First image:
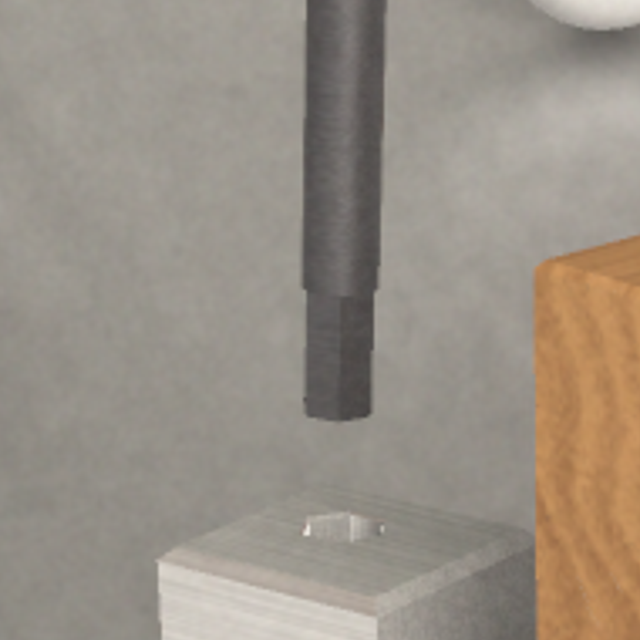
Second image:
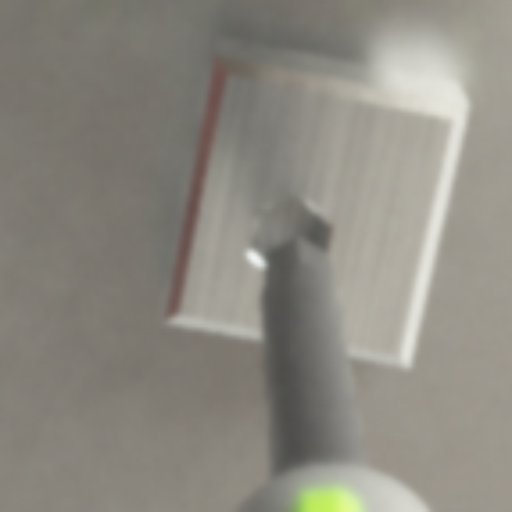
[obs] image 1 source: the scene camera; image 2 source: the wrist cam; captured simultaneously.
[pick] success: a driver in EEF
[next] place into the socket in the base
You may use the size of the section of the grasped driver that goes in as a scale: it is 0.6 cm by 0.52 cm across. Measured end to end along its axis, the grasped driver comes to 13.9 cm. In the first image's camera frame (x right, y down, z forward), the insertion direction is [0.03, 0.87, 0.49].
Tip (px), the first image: (337, 412)
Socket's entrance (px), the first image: (343, 526)
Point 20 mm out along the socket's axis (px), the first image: (334, 277)
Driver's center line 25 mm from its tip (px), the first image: (344, 87)
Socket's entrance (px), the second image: (290, 239)
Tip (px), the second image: (296, 272)
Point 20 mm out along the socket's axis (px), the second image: (304, 308)
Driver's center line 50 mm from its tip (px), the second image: (316, 450)
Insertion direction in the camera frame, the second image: [-0.04, -0.42, 0.91]
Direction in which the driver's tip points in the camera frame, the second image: [-0.01, -0.38, 0.93]
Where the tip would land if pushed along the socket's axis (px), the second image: (290, 241)
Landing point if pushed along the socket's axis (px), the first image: (341, 526)
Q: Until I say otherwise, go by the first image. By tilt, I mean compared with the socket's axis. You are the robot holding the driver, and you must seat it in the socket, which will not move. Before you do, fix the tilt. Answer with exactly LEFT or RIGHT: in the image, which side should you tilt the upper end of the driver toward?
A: LEFT
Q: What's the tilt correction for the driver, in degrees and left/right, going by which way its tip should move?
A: 3° right
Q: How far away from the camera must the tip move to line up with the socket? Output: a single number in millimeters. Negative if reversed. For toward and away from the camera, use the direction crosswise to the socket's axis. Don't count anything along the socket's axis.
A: -0.1
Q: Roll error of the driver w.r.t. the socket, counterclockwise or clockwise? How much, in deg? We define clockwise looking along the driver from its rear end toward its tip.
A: Counterclockwise, 11 degrees
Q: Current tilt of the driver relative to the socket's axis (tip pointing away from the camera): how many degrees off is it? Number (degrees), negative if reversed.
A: 0
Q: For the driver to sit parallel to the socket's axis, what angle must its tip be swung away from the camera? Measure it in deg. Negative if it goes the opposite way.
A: 0
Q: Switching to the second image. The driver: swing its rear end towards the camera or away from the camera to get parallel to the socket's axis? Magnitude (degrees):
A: Away, 3 degrees
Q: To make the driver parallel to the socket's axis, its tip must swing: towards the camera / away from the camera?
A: Towards
